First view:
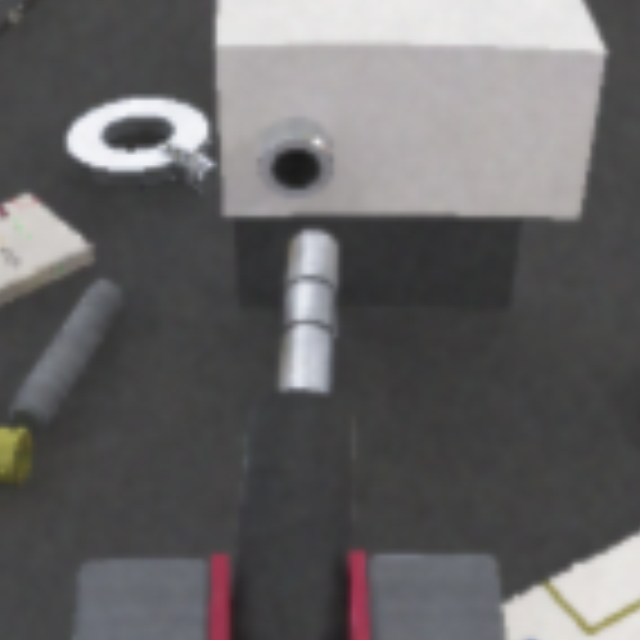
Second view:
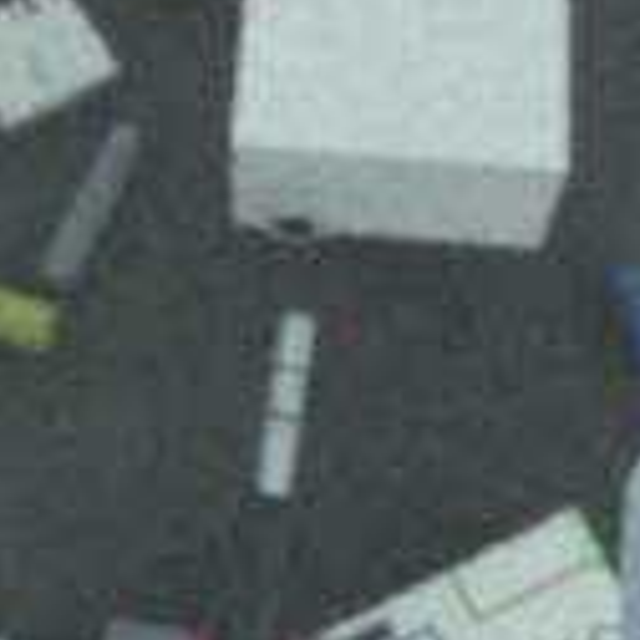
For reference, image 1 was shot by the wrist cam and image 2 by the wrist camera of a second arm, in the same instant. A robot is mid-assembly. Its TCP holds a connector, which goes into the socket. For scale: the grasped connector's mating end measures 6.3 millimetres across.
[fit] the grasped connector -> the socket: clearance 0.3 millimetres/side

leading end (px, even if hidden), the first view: [314, 244]
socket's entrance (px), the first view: [296, 168]
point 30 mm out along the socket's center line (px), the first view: [300, 304]
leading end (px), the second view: [300, 316]
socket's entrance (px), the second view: [294, 227]
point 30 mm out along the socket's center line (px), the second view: [280, 403]
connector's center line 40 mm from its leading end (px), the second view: [261, 565]
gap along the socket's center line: 14.3 mm
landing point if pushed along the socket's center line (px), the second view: [306, 235]
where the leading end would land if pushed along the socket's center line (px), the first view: [311, 184]
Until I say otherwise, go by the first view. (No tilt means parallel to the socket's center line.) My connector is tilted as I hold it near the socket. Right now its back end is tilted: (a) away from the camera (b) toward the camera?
a
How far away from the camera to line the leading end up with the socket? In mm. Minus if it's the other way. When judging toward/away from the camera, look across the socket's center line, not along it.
-2.7
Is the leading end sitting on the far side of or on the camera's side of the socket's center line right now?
far side
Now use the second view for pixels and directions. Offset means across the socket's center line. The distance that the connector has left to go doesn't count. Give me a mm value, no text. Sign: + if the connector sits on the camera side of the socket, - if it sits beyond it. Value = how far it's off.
-2.7
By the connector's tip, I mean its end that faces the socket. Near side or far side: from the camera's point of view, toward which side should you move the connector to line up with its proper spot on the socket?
Near side
